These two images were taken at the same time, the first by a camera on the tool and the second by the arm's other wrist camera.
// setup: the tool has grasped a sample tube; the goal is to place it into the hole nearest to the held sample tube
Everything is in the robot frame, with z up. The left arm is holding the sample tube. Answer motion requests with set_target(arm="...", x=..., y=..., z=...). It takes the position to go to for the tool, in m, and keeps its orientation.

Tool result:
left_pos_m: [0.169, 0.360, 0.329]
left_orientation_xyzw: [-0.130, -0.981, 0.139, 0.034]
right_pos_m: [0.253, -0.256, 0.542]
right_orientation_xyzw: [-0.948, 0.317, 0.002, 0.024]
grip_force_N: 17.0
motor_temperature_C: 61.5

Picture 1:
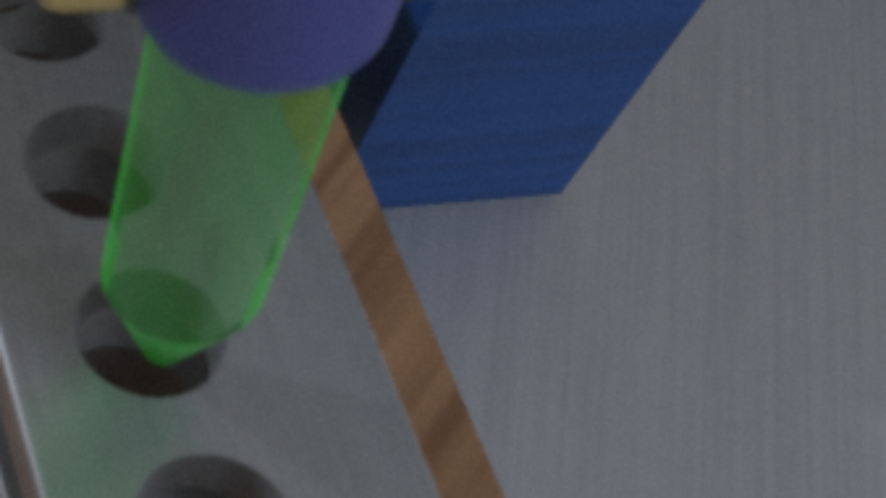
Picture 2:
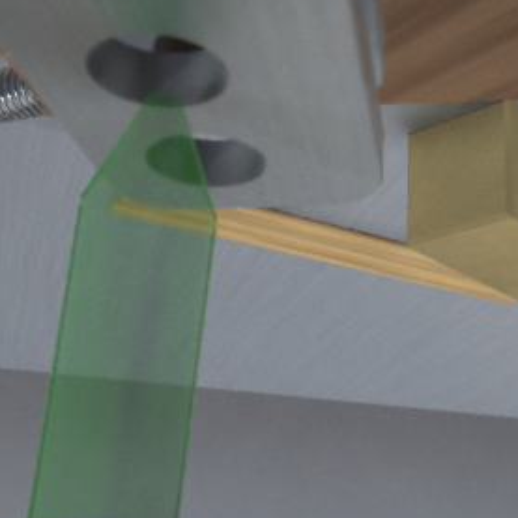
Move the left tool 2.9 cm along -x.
set_target(arm="left", x=0.140, y=0.360, z=0.329)
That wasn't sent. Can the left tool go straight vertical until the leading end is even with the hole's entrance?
set_target(arm="left", x=0.169, y=0.360, z=0.327)
